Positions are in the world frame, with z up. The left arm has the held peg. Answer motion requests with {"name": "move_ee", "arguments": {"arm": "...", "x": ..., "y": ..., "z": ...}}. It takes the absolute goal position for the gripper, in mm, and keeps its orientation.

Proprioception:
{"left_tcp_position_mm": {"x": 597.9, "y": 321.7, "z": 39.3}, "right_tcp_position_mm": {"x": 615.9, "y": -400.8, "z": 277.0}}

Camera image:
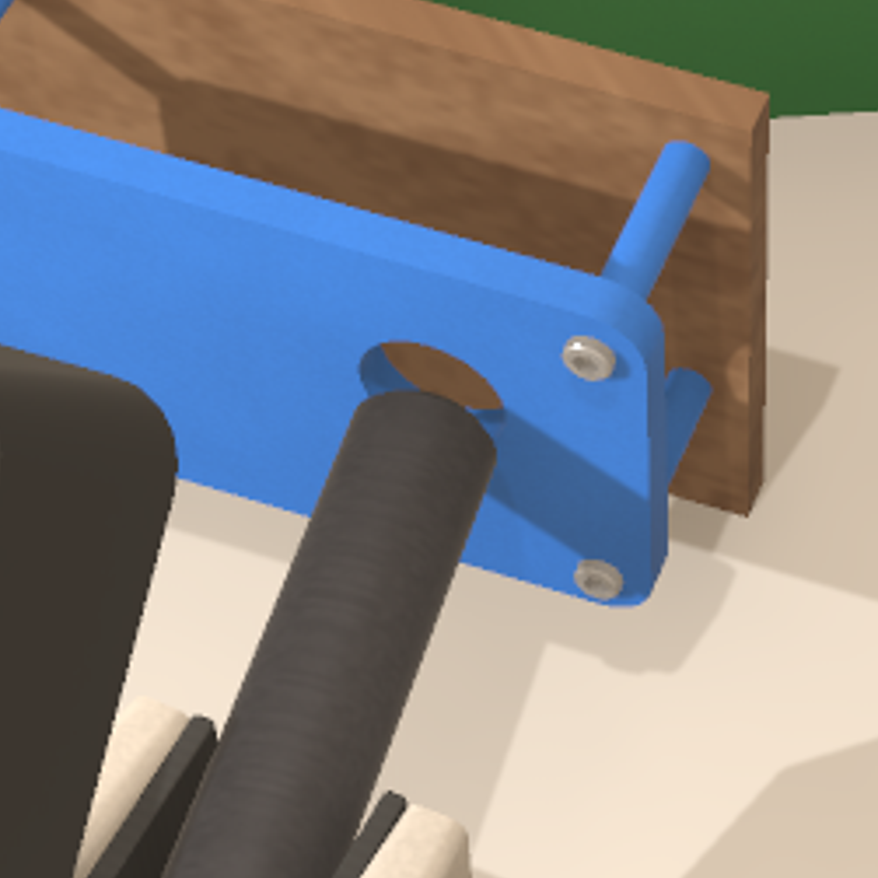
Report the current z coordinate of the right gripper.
277.0 mm
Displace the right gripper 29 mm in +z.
{"name": "move_ee", "arguments": {"arm": "right", "x": 615.9, "y": -400.8, "z": 306.0}}
